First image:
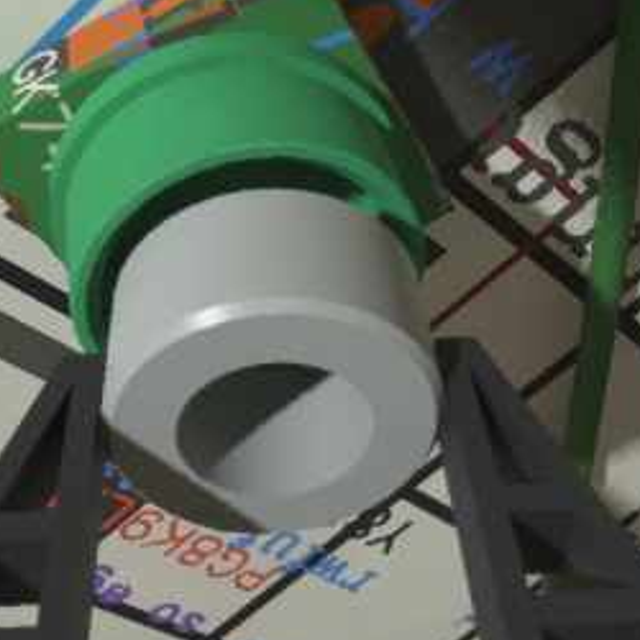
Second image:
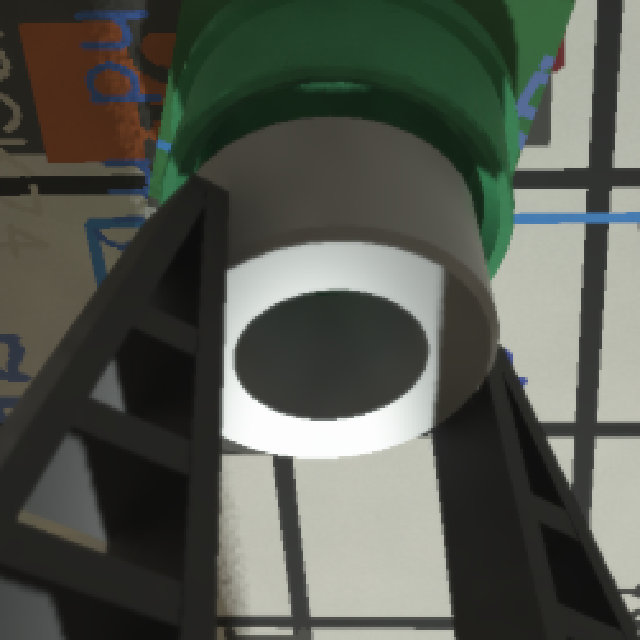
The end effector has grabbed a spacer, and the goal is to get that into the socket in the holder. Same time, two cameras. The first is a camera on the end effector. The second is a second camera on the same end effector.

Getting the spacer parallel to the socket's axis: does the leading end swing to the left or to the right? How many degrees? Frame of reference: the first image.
Left, 8°
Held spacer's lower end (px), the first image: (268, 309)
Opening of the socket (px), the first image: (254, 291)
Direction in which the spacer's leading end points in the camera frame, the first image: [-0.07, -0.52, 0.85]
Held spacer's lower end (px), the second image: (325, 235)
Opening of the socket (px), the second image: (336, 216)
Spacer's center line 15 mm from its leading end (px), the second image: (330, 335)
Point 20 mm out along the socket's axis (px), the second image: (323, 335)
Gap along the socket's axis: 4 mm
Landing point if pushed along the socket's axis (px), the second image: (327, 214)
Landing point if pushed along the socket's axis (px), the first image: (262, 287)
